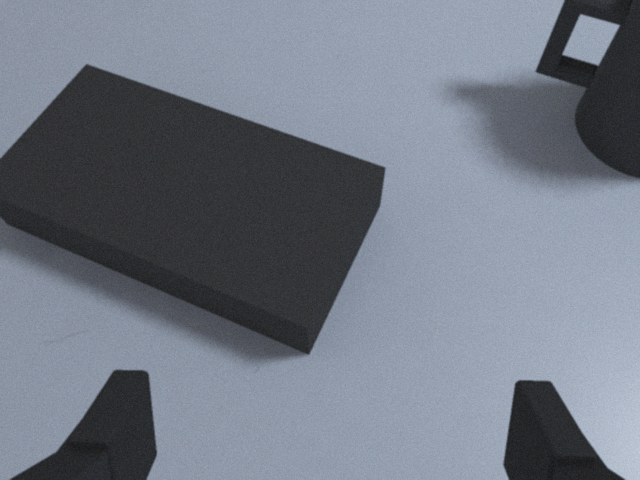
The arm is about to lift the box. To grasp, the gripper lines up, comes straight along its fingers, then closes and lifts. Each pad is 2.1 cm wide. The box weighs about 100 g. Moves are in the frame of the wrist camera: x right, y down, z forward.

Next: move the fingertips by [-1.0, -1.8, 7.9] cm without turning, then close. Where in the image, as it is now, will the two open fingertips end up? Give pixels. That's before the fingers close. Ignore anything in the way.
[188, 301] and [412, 306]

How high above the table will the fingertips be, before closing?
4.3 cm

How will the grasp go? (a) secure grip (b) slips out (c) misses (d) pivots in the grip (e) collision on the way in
c

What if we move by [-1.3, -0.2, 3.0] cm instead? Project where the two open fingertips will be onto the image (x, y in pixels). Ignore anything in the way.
[138, 374] and [427, 382]
